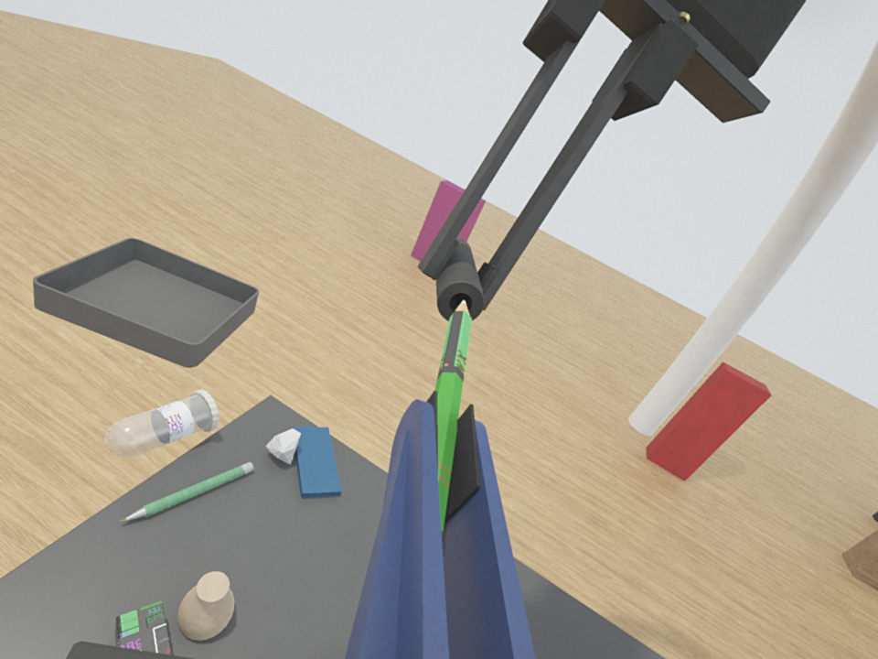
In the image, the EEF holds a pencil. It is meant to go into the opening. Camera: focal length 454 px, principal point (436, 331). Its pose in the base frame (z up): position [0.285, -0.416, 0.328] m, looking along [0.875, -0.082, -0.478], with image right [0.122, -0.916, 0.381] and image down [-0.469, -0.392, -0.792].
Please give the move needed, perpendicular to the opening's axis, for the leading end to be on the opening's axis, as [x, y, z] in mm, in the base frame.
[-0.1, 0.2, -1.9]
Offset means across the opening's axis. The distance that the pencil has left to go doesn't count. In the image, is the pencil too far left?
No
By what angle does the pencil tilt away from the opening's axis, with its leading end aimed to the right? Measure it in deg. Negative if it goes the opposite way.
10.2
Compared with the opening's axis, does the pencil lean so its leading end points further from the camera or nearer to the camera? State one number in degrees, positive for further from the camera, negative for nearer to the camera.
-4.9
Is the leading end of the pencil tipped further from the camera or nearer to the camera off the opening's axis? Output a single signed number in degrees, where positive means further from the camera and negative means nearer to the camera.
-4.9
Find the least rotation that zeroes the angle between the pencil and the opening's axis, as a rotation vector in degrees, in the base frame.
[-1, 9, 6]
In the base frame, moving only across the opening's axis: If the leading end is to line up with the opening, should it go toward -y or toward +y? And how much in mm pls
+y, 0.2 mm
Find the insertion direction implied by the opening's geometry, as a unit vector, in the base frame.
[0.99, 0.14, -0.04]
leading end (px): (463, 301)
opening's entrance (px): (460, 303)
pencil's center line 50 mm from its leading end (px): (447, 398)
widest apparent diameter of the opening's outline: 23 px
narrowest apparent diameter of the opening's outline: 21 px
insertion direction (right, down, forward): [-0.02, -0.49, 0.87]
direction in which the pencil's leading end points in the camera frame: [0.14, -0.58, 0.80]
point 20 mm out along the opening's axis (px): (464, 330)
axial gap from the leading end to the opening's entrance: 1.6 mm
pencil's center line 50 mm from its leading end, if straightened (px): (477, 382)
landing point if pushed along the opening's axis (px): (463, 299)
